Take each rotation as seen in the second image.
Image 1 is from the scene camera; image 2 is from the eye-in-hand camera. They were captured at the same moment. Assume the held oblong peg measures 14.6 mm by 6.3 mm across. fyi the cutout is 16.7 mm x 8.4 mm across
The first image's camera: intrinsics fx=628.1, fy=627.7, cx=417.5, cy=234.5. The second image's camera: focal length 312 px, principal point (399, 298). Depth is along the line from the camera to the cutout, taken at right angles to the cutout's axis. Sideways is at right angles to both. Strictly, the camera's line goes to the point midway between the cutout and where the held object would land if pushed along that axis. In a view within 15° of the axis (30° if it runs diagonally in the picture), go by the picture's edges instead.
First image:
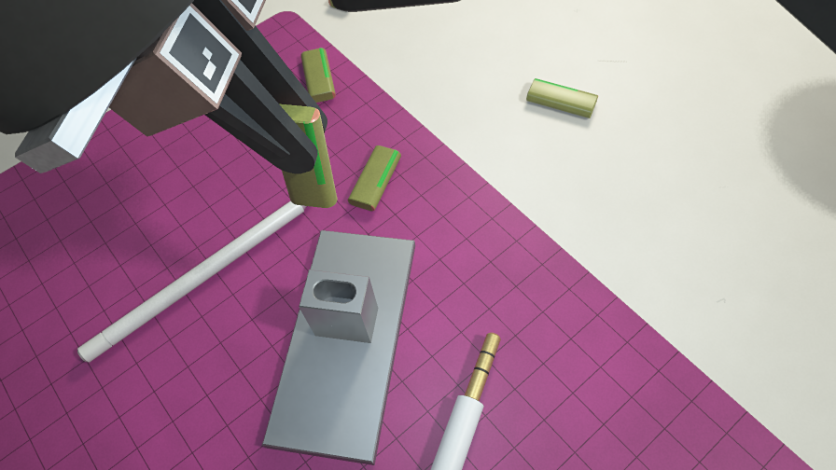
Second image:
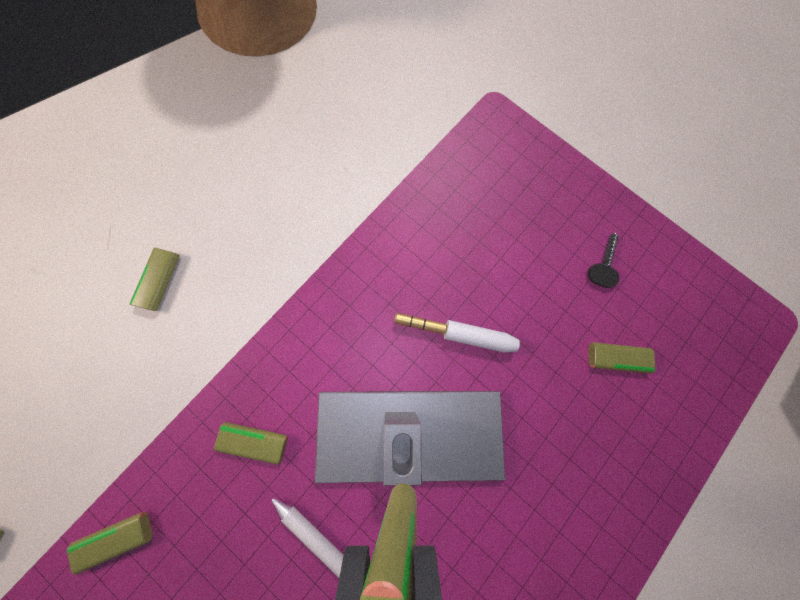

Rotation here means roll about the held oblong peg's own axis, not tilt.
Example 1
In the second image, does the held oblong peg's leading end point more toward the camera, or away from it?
away
